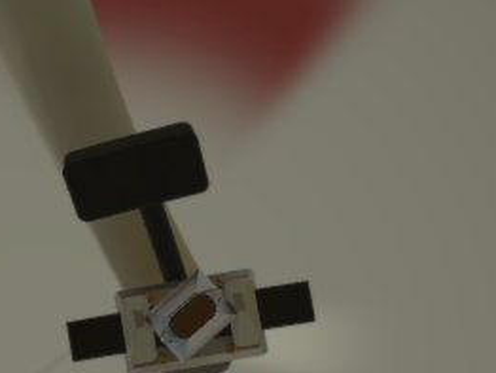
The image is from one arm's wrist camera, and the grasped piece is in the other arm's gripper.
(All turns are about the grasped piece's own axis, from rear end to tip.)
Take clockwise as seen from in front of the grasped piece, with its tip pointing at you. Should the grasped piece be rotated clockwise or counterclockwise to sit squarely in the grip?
Clockwise
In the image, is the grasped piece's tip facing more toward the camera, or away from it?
Toward
